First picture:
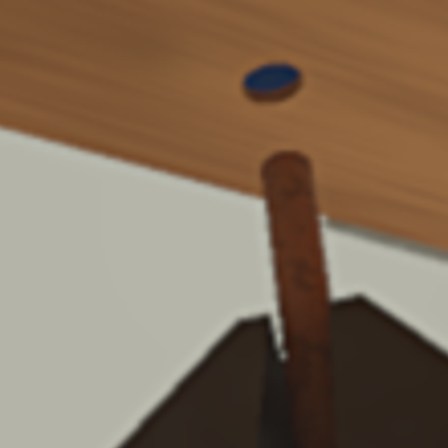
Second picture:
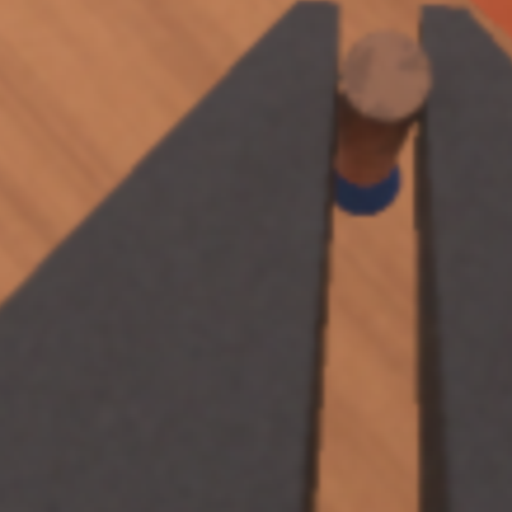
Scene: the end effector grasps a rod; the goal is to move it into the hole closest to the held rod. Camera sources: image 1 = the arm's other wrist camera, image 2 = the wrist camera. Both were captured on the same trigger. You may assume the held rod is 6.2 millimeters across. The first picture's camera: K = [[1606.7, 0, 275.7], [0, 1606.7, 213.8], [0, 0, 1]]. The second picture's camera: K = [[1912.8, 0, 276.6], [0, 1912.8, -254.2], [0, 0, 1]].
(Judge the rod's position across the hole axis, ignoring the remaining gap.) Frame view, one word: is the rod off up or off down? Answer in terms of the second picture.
down
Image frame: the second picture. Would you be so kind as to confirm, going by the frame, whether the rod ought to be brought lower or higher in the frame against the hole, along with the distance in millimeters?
Higher, 1.2 mm
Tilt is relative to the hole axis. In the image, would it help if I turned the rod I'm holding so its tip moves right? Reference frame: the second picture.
Yes
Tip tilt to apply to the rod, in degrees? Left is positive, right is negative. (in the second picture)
-2°
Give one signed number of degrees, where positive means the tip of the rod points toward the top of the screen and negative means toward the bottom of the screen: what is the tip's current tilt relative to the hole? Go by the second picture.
10
